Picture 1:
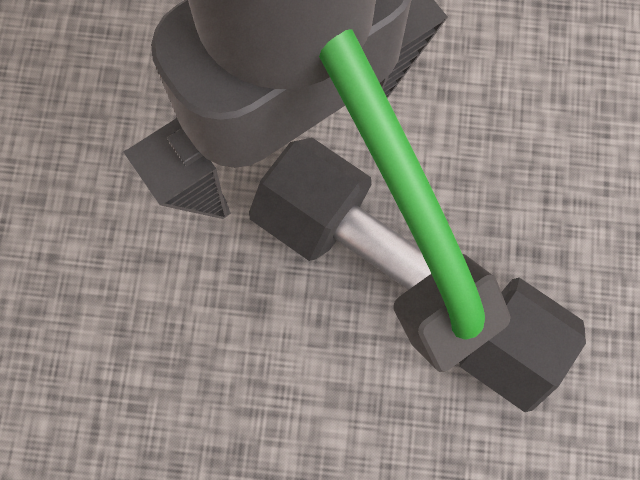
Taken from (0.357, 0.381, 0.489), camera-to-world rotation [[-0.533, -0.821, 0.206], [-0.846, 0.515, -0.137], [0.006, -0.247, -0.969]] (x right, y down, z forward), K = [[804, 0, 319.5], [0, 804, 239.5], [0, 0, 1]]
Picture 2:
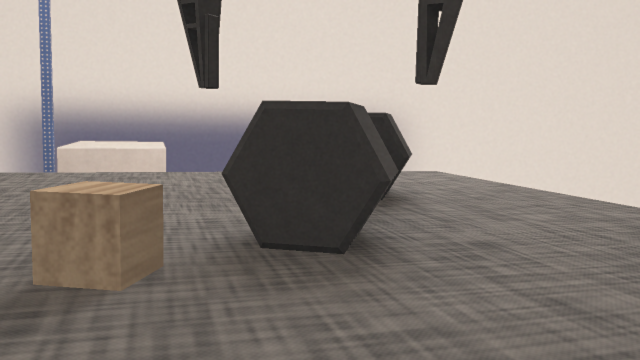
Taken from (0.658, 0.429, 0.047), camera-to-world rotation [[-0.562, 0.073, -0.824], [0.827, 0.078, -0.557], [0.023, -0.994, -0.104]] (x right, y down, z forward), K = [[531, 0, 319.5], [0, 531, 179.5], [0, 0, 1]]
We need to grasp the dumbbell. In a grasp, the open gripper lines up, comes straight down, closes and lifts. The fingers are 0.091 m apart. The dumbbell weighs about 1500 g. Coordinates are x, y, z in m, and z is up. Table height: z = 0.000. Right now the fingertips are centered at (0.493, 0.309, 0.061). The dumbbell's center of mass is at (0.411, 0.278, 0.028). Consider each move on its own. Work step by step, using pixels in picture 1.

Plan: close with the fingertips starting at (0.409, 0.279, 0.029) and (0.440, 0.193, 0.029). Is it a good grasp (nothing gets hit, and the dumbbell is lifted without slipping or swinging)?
Open fingertips: (415, 271) and (504, 156)
Their height above the table: 0.029 m
Way in: a finger hits the dumbbell at (413, 264).
Answer: No

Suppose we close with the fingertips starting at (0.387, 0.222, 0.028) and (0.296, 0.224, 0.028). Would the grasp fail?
Open fingertips: (515, 252) and (605, 387)
Their height above the table: 0.028 m
Way in: clear.
The fingers overlap it by 0.026 m from their tips.
They meet a corner or a slope.
That's too steep for friction to hold.
Answer: Yes.
